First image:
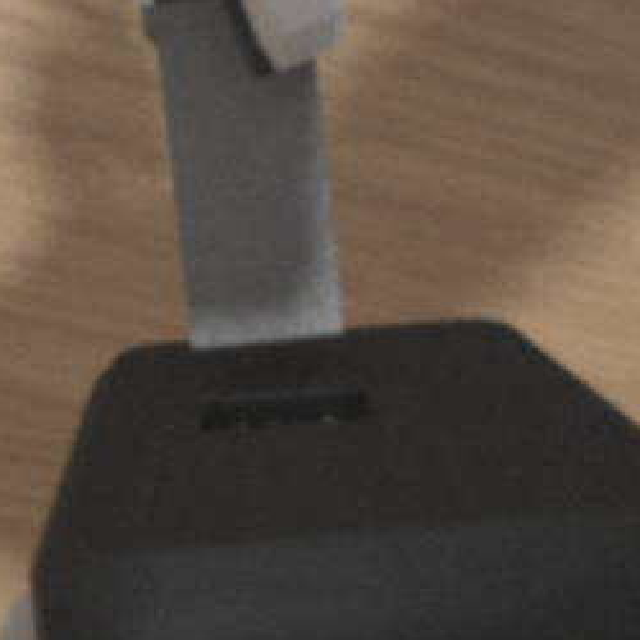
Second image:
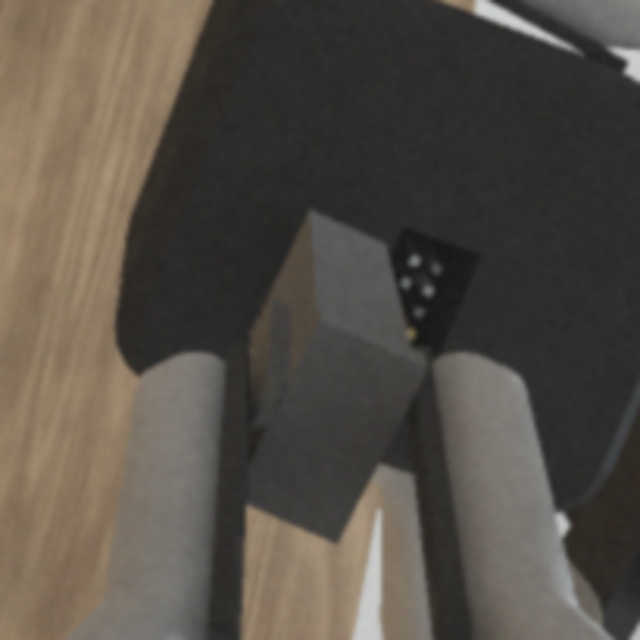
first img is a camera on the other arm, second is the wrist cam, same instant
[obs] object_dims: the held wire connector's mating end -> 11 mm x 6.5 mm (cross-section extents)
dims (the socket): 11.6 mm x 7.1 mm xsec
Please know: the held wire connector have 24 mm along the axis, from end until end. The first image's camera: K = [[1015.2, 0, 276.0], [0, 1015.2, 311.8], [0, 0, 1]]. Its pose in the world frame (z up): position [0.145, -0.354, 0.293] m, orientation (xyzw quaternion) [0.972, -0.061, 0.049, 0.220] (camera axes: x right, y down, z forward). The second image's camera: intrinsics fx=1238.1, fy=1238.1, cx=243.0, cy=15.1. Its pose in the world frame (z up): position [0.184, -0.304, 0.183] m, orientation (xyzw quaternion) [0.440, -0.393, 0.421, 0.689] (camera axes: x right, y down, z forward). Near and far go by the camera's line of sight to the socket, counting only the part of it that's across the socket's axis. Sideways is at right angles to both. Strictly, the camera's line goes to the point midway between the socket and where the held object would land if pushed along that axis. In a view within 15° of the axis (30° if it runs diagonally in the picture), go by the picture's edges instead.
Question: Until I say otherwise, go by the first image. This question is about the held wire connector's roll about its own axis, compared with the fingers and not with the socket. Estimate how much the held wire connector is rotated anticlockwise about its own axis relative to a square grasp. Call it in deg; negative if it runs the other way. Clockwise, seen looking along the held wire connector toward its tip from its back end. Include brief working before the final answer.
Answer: Across its tip, its midline runs from (195, 342) to (340, 327)
Square in the fingers, that would run from (200, 347) to (331, 322)
So it's rolled about 25° clockwise
Answer: -25
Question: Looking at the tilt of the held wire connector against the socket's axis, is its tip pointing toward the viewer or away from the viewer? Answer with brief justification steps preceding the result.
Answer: If it were straight, the held wire connector would be seen about 76° from end-on
It's seen about 80° from end-on
Its back end leans 80 - 76 = 4° away from the viewer, so its tip points toward the viewer
Answer: toward
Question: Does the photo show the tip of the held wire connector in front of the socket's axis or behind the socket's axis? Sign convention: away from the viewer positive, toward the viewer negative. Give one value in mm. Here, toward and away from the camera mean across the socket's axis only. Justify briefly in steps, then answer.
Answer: The first image: tip at (267, 334), socket at (285, 407)
The second image: tip at (317, 286), socket at (416, 304)
Let g be the gap along the axis, d the offset away from the first image's camera, and s the offset to the right in the first image
s ≈ -0.9 mm
In the first image it looks 5.6 mm out along the axis: 0.95 g + 0.32 d = 5.6
In the second image it looks -4.6 mm out along the axis: 0.4 g - 0.72 d - 0.57 s = -4.6
Solving: g = 3.0 mm, d = 8.7 mm
Answer: +8.7
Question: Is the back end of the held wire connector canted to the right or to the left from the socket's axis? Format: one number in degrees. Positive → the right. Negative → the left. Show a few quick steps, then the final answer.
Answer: Tip at (267, 334)
20 mm back along its center line: (238, 66)
If it were straight, that would be at (250, 64)
The difference has a component of 11.5 px to the left
At about 13.86 px/mm, that's 11.5 / 13.86 = 0.8 mm
Its back end leans asin(0.8 / 20) = 2° that way, so its tip points to the right
Answer: -2
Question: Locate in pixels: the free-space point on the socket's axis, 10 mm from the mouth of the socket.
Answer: (276, 263)
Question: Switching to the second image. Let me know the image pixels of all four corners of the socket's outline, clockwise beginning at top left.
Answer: (402, 226), (481, 254), (429, 381), (350, 353)
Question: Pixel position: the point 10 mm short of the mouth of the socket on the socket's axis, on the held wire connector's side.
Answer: (441, 354)
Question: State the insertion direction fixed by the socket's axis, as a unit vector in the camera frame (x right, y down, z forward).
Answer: [-0.05, -0.14, 0.99]
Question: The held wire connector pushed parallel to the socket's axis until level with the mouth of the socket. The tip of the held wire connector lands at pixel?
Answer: (313, 273)
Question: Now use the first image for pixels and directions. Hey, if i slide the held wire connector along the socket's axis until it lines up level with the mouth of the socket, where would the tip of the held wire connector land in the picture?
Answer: (270, 371)
